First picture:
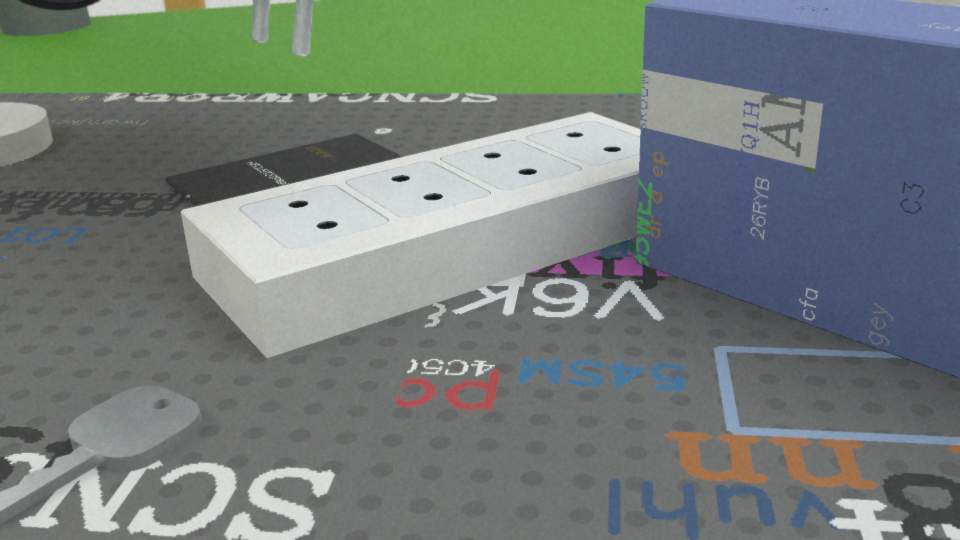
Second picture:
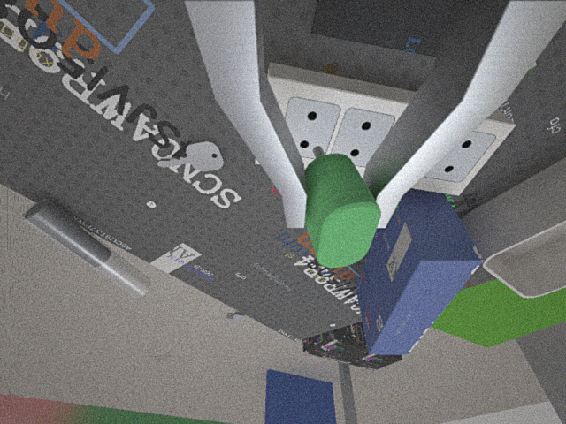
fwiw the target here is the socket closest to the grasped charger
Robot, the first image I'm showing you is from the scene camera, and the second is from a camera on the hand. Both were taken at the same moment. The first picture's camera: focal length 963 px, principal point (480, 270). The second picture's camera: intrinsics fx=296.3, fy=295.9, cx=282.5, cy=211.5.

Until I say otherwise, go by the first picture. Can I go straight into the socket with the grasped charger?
Not yet. Tilt the grasped charger's back end 11° left and 4° to the near side, pivoting on its leading end. Twist it 11° clockwise, as seen from its back end. Move the grasped charger 3 mm right and 6 mm to the near side. Then guide it straight in.

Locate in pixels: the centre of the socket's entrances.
(312, 214)

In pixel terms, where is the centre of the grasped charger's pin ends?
(279, 47)

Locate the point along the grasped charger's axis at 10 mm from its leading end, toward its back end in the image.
(282, 8)

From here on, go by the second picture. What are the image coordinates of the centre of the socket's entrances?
(308, 130)

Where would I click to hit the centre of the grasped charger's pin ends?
(315, 166)

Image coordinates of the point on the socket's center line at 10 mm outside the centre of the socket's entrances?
(309, 139)

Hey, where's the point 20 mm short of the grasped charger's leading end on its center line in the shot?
(328, 194)

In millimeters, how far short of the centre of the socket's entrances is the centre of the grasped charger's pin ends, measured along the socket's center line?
45 mm

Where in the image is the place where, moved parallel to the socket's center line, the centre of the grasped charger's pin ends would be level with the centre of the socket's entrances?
(309, 120)

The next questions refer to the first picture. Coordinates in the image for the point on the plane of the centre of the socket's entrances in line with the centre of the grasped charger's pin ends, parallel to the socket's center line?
(299, 208)

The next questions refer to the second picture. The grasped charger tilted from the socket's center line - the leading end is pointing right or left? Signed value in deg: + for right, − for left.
-11

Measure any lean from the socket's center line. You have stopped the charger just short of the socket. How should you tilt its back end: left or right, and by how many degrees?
Left, 11°

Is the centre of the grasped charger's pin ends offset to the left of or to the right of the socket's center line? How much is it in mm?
1 mm right

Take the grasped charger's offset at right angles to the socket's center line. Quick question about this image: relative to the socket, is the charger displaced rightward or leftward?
It's displaced rightward.
